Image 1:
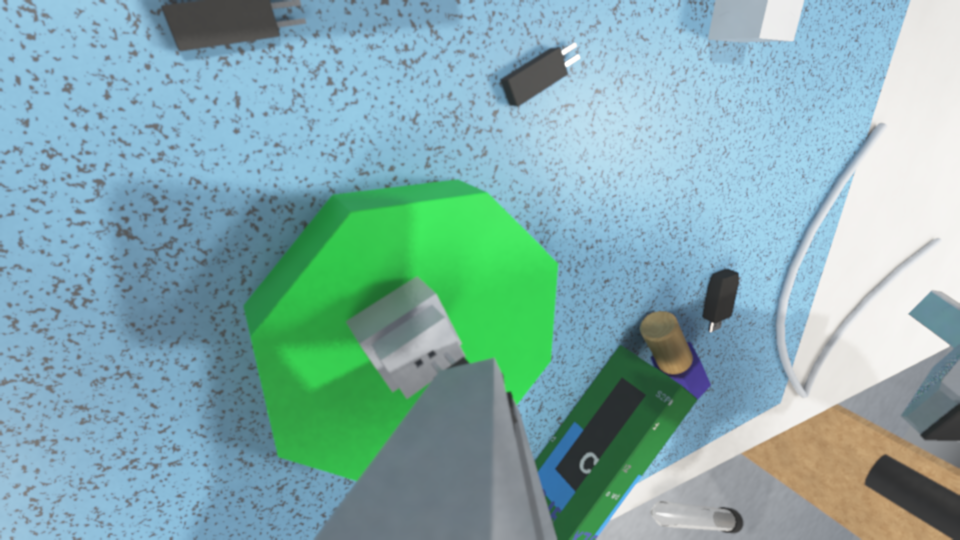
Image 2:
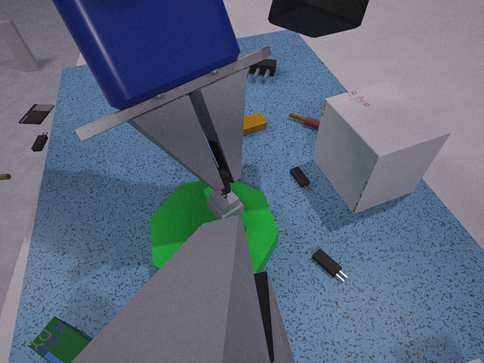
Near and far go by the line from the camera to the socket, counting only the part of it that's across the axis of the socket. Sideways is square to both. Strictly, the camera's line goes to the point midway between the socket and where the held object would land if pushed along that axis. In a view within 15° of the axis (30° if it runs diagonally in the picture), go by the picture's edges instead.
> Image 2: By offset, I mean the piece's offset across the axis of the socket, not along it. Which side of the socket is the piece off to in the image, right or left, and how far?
Right, 1 mm
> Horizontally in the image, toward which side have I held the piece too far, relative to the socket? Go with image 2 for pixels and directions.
The right.
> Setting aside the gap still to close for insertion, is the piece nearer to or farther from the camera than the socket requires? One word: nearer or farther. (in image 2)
nearer
